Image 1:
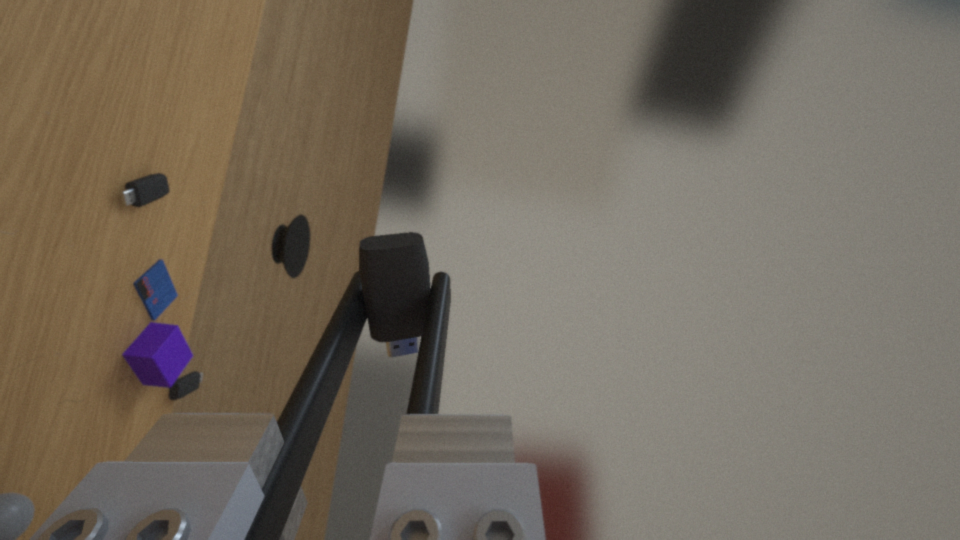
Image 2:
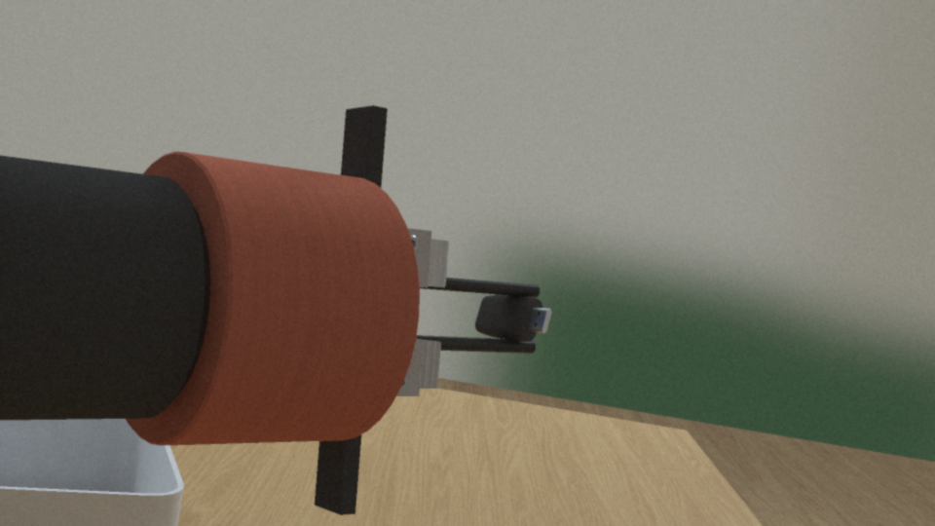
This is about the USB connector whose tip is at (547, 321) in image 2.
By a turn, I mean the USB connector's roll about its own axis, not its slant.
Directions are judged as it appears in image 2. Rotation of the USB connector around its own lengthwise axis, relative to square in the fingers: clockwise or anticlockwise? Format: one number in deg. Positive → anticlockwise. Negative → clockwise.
-16
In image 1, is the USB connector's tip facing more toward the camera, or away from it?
Away
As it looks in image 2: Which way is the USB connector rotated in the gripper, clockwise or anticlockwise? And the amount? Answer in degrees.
16° clockwise
